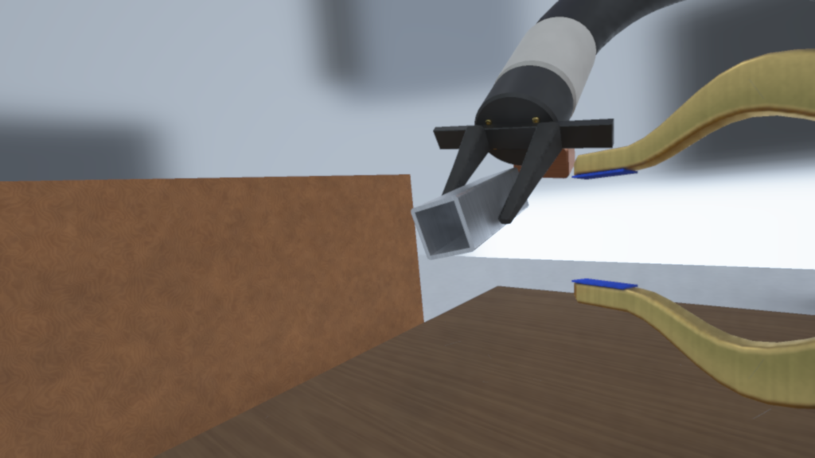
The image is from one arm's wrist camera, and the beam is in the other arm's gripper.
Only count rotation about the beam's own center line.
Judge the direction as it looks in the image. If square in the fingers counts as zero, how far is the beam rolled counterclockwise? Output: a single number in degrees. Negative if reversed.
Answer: +19
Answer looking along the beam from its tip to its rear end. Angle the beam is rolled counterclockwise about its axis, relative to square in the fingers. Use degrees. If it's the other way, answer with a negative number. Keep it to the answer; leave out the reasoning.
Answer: +19
